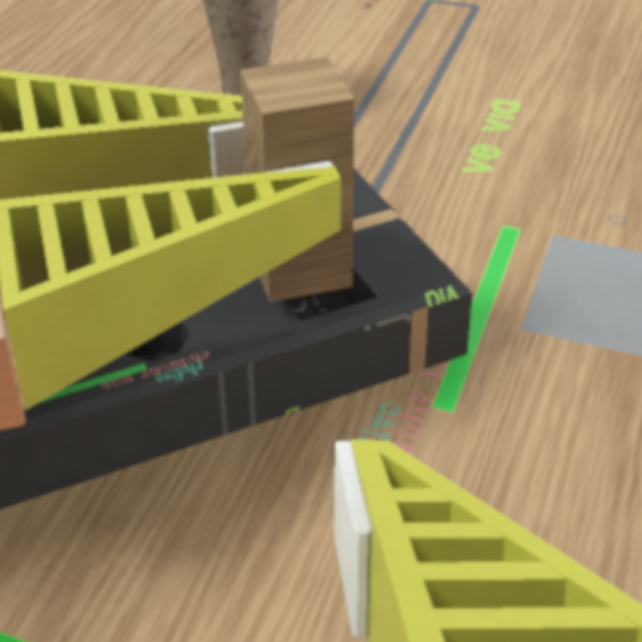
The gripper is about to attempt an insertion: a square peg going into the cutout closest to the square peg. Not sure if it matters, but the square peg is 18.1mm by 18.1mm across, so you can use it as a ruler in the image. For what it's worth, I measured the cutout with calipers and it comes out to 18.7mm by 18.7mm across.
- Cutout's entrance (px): [320, 285]
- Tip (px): [299, 268]
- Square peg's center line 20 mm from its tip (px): [298, 192]
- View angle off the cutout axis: 51.2°
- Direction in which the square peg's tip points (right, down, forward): [0.07, 0.81, 0.58]
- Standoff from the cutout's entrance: 6.3 mm
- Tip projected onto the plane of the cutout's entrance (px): [300, 291]
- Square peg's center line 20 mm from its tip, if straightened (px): [298, 192]
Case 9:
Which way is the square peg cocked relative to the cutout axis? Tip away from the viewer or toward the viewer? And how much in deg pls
0.0°
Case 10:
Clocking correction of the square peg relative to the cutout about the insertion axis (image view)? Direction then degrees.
CCW 9.6 deg
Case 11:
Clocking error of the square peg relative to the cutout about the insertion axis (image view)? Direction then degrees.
CW 9.6 deg
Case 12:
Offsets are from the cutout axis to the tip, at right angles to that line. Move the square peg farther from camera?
Yes
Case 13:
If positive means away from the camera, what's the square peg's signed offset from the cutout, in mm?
-2.1 mm
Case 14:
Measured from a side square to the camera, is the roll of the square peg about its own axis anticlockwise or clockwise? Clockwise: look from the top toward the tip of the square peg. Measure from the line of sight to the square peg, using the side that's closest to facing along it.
Anticlockwise
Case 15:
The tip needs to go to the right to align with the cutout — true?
Yes
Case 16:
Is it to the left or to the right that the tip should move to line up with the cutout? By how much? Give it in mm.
Right, 4.4 mm
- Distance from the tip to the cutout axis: 4.9 mm
